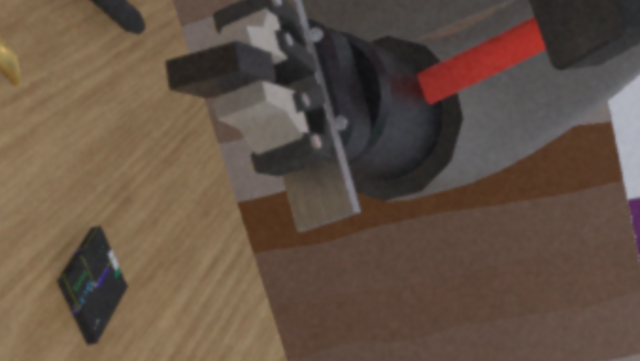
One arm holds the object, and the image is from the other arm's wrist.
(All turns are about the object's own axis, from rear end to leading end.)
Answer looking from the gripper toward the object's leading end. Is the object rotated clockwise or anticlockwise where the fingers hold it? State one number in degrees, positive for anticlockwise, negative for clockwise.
7

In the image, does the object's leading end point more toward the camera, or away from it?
toward
